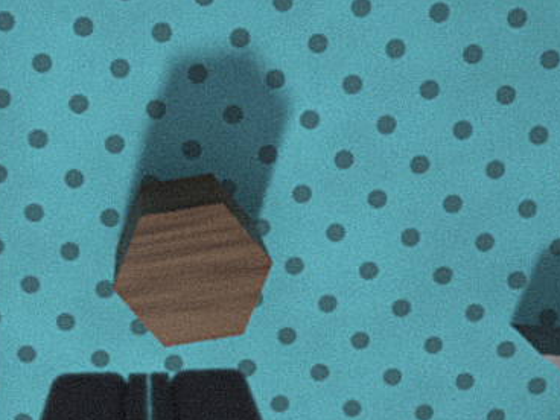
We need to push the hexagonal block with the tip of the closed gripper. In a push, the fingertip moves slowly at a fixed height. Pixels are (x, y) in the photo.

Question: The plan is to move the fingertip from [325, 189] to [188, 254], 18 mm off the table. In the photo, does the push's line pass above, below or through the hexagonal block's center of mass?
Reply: Through it

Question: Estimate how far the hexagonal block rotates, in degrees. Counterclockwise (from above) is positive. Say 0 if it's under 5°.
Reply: 0
